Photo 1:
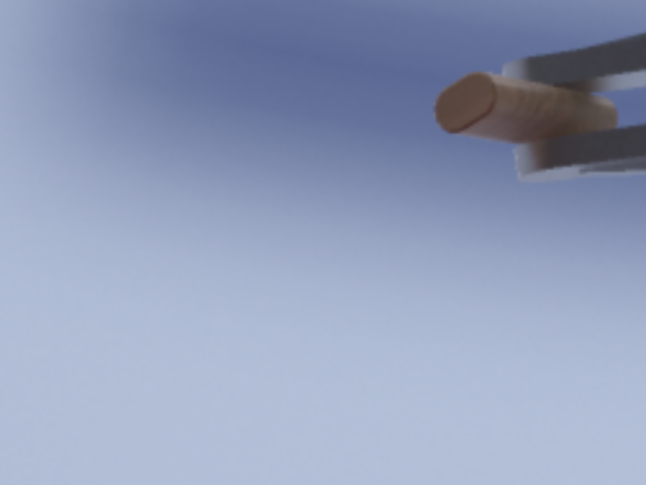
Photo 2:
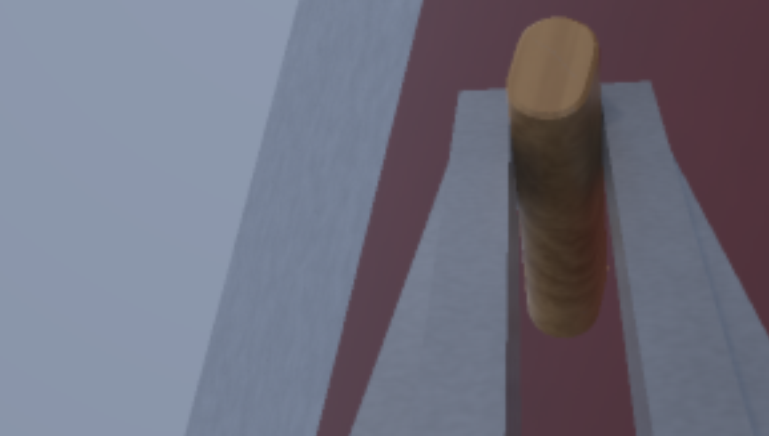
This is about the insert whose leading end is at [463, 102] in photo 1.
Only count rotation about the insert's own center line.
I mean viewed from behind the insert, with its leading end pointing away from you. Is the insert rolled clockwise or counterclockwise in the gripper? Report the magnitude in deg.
16 degrees clockwise

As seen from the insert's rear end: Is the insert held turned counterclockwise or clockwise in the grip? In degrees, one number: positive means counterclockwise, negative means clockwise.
-16
